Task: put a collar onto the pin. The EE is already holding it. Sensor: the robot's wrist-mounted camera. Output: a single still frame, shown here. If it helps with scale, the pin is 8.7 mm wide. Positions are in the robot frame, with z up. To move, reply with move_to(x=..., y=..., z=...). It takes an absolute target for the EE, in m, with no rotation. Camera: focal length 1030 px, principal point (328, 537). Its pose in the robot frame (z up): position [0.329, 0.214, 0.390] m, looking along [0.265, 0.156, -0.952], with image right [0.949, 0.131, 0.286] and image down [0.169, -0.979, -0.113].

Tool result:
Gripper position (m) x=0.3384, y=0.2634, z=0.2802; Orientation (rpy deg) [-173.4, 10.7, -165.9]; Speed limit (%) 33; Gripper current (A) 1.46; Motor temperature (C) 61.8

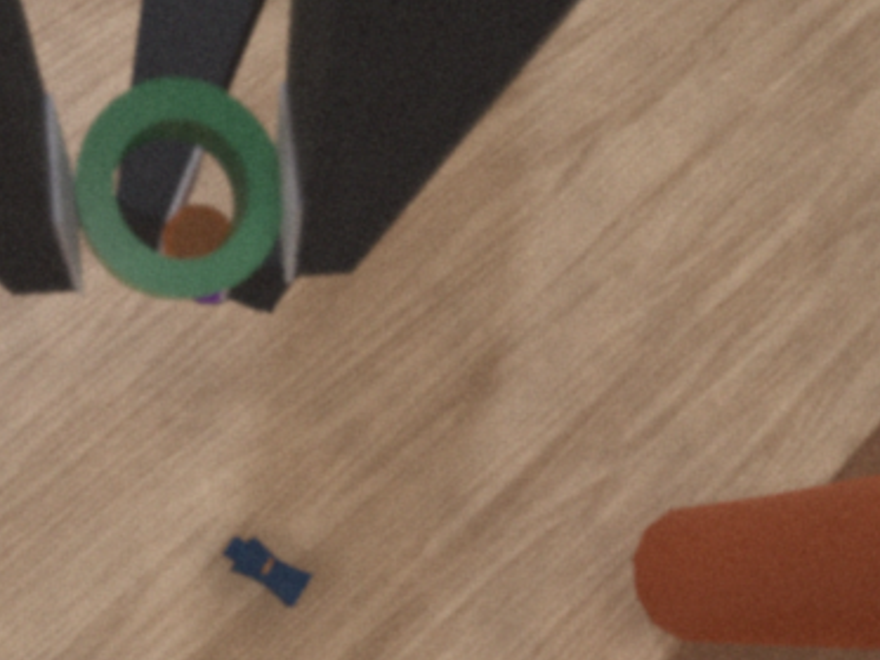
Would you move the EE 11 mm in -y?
move_to(x=0.3384, y=0.2524, z=0.2802)
